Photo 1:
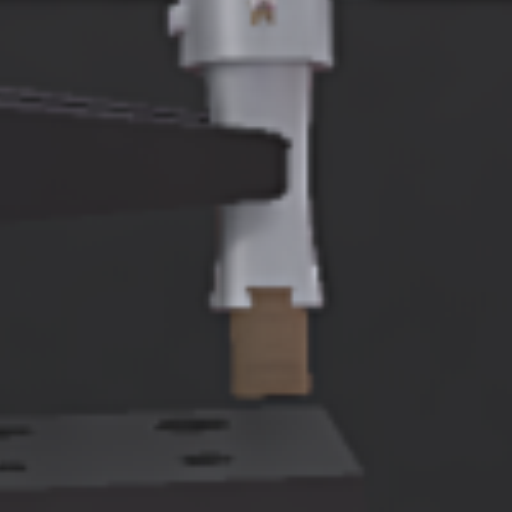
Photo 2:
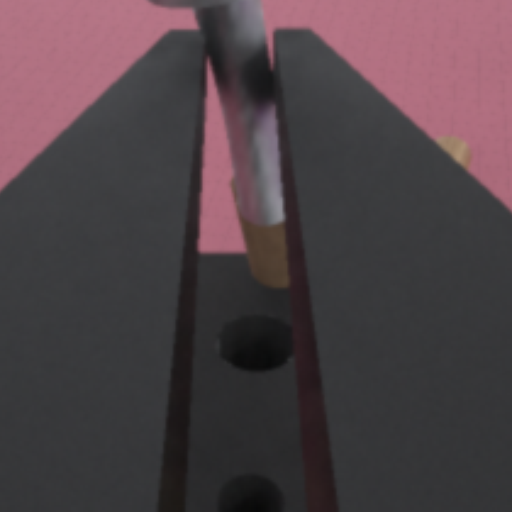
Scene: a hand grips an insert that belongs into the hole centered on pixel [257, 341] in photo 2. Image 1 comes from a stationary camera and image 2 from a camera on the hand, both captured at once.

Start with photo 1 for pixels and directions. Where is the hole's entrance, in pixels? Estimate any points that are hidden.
[192, 424]
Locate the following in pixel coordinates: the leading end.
[271, 395]
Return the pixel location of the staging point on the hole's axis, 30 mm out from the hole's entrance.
[185, 237]
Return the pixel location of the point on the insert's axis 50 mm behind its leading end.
[258, 80]
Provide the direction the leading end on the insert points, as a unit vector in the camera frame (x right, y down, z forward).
[0.03, 1.00, 0.06]
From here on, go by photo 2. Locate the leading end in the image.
[286, 265]
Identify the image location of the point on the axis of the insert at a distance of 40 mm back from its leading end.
[237, 49]
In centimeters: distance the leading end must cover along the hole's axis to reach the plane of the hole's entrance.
0.50 cm
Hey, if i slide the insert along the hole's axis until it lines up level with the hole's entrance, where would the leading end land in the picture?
[286, 289]
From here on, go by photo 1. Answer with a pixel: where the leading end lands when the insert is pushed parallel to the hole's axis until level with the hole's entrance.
[272, 426]
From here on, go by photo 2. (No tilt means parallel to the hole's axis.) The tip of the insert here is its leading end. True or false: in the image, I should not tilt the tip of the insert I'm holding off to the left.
False
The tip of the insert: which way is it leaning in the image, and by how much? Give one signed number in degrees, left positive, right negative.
-11°
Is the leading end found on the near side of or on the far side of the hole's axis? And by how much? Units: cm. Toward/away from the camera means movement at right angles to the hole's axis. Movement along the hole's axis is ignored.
Far side, 1.23 cm
